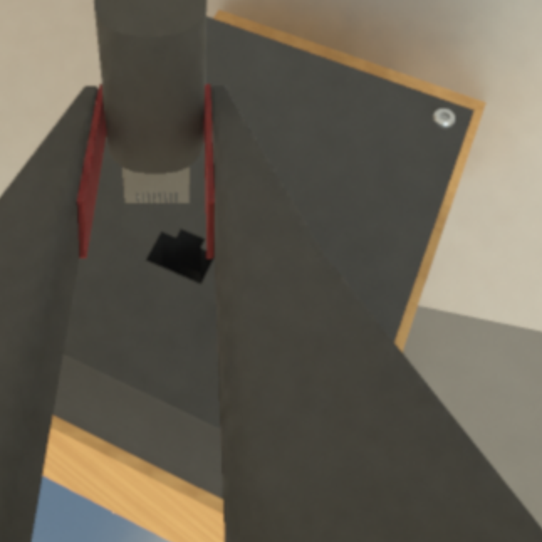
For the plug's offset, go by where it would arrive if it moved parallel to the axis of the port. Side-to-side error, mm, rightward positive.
-4 mm
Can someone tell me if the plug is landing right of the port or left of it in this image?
It's landing left of it.
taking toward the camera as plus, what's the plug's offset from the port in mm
-3 mm
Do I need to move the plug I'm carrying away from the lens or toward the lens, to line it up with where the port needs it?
I need to move it toward the lens.
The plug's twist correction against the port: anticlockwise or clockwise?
The twist correction is clockwise.
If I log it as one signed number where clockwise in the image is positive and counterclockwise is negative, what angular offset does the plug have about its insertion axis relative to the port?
-25°
